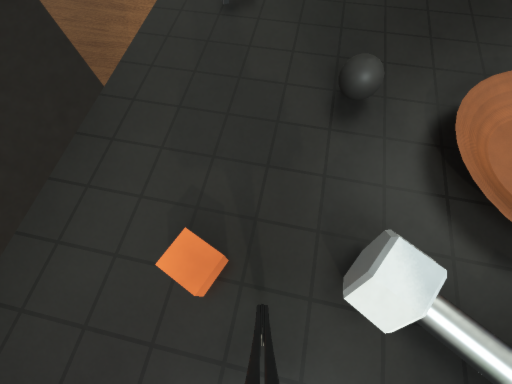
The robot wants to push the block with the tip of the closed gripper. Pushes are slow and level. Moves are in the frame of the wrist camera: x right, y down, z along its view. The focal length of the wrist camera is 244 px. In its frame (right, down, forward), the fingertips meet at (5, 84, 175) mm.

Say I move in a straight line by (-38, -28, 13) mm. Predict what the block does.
It slides, and turns counterclockwise by about 10° (seen from above).

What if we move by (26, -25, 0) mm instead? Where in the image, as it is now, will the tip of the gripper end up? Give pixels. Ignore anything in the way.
(298, 273)

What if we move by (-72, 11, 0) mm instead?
(161, 324)

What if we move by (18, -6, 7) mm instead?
(285, 296)
